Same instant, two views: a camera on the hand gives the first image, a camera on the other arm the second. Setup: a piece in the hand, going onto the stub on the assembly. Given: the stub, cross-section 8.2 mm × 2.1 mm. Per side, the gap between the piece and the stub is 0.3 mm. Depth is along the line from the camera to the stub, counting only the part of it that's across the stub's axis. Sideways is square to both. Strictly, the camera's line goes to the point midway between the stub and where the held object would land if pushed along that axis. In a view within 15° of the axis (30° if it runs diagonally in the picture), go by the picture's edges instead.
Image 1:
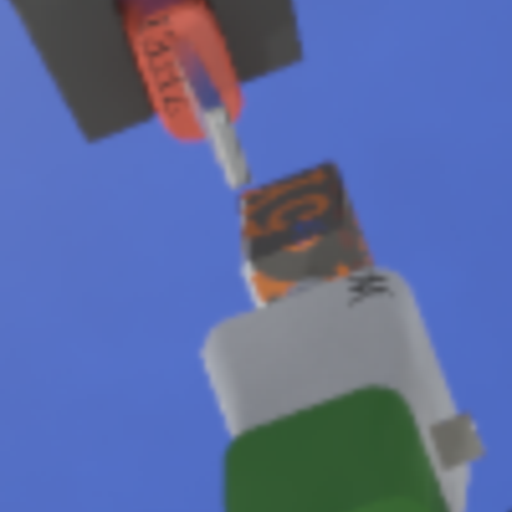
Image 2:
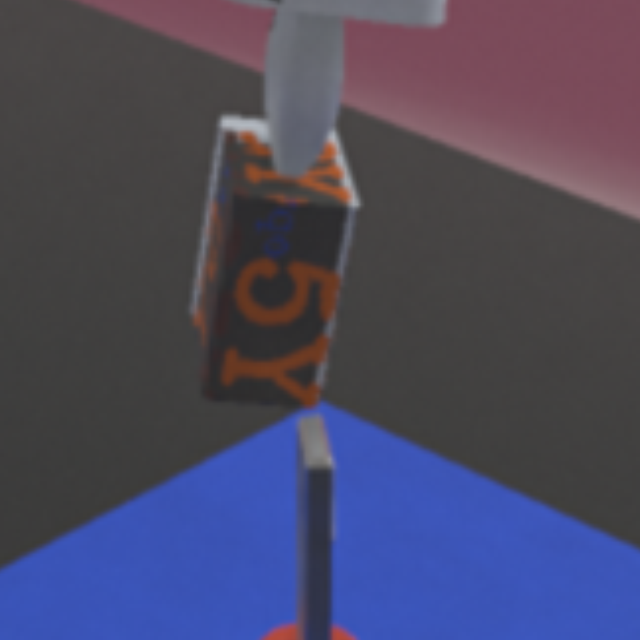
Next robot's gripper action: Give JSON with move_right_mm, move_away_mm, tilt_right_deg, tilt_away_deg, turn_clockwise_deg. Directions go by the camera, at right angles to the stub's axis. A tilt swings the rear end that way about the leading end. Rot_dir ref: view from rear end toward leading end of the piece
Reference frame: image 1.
{"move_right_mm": -2.3, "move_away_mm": -12.5, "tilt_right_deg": 7, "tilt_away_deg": 7, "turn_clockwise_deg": 1}
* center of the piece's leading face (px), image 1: (314, 250)
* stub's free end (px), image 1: (230, 149)
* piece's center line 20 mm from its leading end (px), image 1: (327, 336)
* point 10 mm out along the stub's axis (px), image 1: (252, 190)
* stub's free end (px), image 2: (315, 436)
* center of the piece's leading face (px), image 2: (253, 357)
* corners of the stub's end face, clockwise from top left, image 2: (300, 414), (320, 414), (331, 459), (309, 460)
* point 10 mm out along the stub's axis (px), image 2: (316, 317)
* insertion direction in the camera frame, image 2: [-0.01, 0.94, 0.34]
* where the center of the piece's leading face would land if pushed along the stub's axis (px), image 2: (253, 374)
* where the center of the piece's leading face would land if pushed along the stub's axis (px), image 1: (310, 244)
